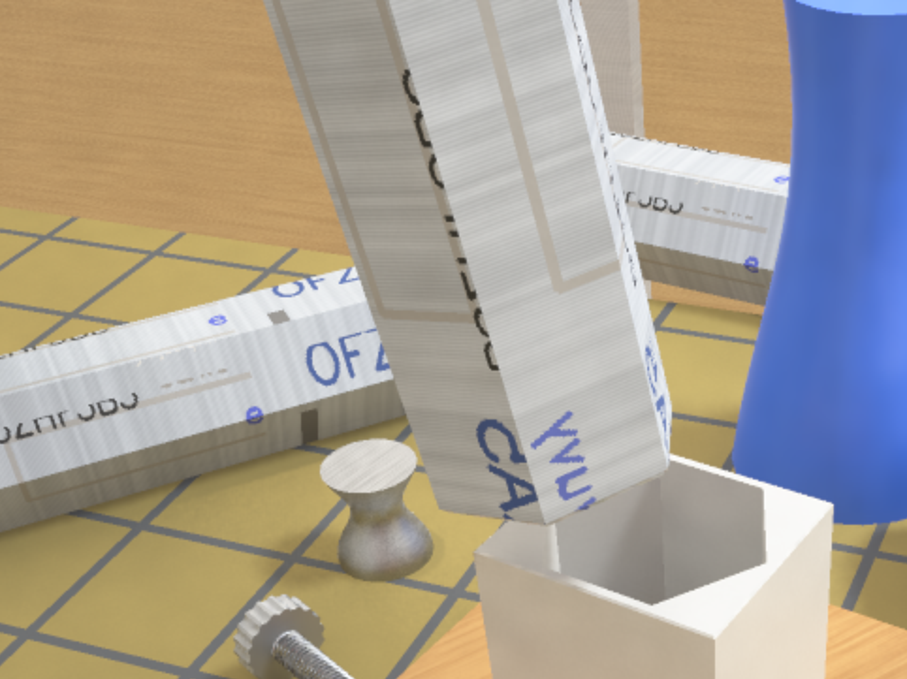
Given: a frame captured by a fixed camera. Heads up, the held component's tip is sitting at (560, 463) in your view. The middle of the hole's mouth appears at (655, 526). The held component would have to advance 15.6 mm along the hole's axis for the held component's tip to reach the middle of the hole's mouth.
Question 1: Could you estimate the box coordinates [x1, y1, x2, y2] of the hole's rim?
[542, 459, 766, 600]
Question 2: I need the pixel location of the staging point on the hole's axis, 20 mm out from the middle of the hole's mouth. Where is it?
(650, 423)
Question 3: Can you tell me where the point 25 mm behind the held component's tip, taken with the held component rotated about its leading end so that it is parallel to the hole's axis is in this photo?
(546, 321)
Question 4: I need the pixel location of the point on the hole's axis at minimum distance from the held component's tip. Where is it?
(651, 447)
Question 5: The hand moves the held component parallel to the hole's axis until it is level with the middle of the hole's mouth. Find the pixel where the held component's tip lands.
(568, 543)
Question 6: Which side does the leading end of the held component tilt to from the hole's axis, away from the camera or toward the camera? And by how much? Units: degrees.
Toward, 7°
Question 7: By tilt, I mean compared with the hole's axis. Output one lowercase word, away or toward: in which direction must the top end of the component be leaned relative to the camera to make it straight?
toward
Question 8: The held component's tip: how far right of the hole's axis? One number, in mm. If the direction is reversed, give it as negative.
-14.8
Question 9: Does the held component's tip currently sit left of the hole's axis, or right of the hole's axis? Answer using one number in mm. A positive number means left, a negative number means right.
+14.8
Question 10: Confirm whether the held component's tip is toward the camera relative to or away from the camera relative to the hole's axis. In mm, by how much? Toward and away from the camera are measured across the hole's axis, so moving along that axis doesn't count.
Toward, 3.0 mm
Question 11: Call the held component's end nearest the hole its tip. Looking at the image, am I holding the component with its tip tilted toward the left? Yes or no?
No
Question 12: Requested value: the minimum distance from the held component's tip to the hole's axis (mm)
15.1 mm
